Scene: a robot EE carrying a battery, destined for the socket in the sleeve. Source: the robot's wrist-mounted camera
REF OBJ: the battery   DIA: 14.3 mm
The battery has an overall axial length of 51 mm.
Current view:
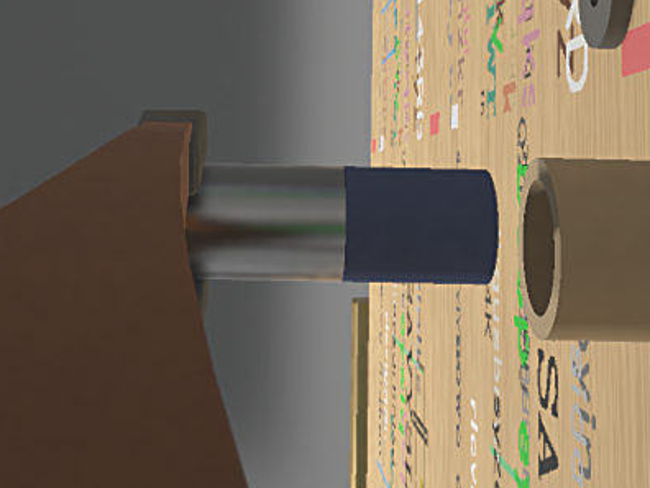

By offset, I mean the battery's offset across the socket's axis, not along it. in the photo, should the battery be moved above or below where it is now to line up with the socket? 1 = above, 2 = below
2
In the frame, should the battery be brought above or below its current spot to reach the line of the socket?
Below
